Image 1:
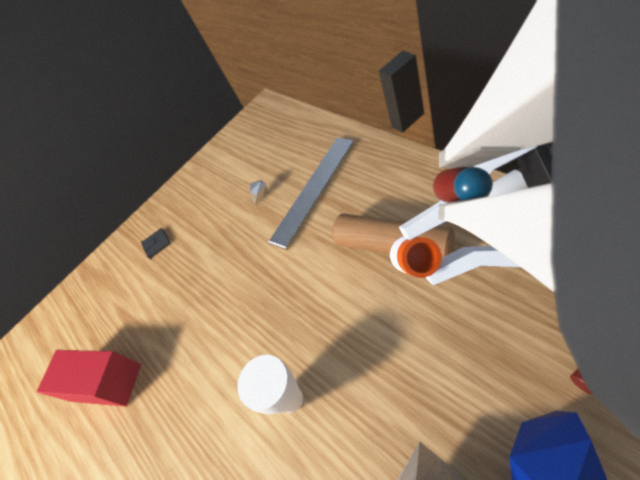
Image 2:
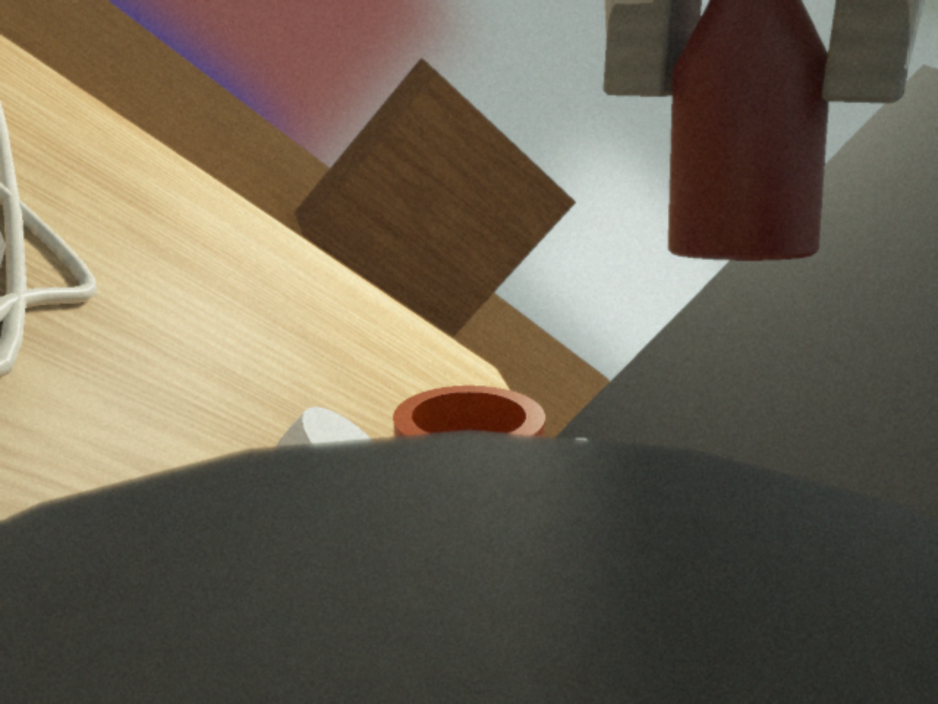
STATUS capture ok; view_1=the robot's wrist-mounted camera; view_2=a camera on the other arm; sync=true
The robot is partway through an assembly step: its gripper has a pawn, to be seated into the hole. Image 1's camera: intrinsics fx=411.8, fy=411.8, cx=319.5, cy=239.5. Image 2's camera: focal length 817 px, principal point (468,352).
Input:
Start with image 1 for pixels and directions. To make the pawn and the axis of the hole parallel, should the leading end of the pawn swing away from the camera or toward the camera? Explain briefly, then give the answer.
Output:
If it were straight, the pawn would be seen about 22° from end-on
It's seen about 15° from end-on
Its rear end leans 22 - 15 = 7° toward the camera, so its leading end points away from the camera
=> toward
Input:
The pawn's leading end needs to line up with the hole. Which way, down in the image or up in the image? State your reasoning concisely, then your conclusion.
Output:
Leading end at (449,185), hole at (421,257)
Gap along the axis ≈ 27.7 mm
Pushed straight in, it lands at (429,190)
Its miss has a component of 66.9 px up in the image
Scale that way ≈ 1.93 px/mm
Offset = 66.9 / 1.93 = 34.7 mm
=> down
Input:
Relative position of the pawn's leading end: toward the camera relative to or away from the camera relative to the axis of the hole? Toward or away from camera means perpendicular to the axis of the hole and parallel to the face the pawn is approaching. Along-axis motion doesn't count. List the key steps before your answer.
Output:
Image 1: leading end at (449,185), hole at (421,257)
Image 2: leading end at (740,253), hole at (469,414)
Let g be the gap along the axis, d the offset away from image 1's camera, and s the offset downward in image 1
s ≈ -34.6 mm
In image 1 it looks 3.6 mm out along the axis: 0.31 g + 0.92 d + 0.24 s = 3.6
In image 2 it looks 16.9 mm out along the axis: 0.91 g - 0.37 d + 0.2 s = 16.9
Solving: g = 27.6 mm, d = 3.6 mm
=> away
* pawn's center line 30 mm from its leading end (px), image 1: (470,185)
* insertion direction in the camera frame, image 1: [-0.06, -0.04, 1.00]
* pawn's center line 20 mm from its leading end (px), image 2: (750,53)
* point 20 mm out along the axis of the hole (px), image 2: (469,275)
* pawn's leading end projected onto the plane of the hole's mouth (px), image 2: (713,485)
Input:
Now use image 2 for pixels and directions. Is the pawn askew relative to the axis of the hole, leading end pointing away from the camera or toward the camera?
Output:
toward
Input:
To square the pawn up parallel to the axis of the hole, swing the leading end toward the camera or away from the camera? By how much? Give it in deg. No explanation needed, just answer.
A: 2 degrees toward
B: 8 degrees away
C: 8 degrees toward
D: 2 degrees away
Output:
B
